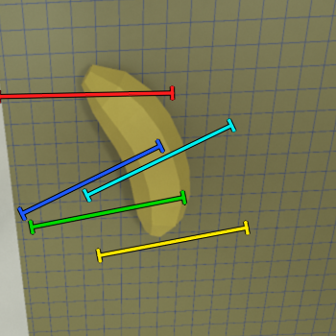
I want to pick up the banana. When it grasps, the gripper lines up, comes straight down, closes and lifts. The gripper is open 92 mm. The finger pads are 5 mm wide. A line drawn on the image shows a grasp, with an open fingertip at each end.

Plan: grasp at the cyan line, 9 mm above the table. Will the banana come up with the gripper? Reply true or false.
true
